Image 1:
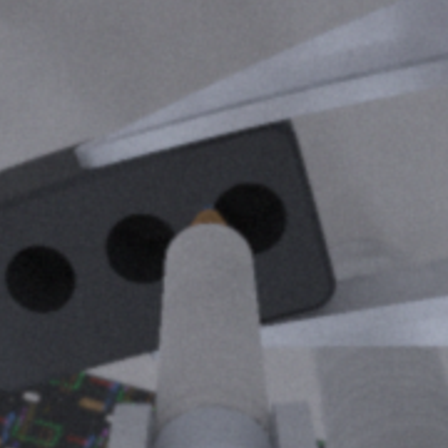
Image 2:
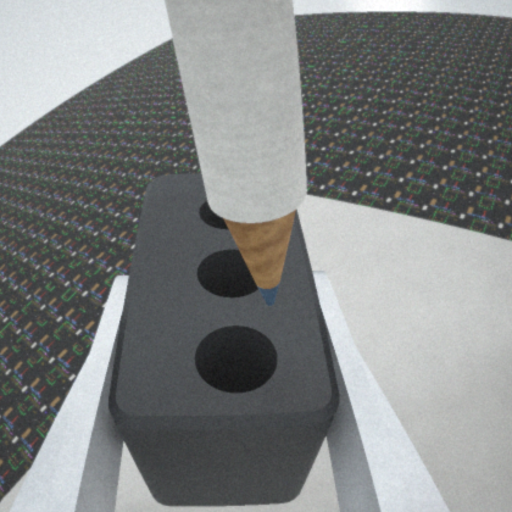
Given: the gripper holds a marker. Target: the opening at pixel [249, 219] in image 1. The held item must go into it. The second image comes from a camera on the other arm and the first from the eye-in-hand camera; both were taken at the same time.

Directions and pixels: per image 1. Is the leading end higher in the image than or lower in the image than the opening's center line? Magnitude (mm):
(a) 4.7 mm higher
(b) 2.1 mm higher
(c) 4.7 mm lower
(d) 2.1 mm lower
a
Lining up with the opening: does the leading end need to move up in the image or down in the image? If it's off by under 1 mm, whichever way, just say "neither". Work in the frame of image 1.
Down
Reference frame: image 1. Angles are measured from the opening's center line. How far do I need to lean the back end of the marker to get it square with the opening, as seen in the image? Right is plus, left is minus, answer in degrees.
-3°
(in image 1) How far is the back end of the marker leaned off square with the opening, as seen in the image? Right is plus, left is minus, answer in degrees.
3°
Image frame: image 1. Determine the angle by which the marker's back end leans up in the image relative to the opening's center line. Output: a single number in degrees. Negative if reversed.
-8
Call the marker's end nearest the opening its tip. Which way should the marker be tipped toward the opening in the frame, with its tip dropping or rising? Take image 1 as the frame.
dropping
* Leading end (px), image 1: [207, 207]
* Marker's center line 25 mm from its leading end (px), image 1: [208, 257]
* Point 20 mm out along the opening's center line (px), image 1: [249, 245]
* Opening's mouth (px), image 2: [236, 357]
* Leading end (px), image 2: [270, 303]
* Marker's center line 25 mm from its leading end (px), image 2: [258, 202]
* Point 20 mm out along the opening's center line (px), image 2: [237, 290]
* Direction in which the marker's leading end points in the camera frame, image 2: [0.15, 0.70, 0.70]
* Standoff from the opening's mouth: 8.6 mm
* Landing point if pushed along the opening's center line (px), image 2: [267, 329]
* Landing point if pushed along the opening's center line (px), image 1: [209, 198]
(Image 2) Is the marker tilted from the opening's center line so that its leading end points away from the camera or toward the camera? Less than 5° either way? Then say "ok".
ok
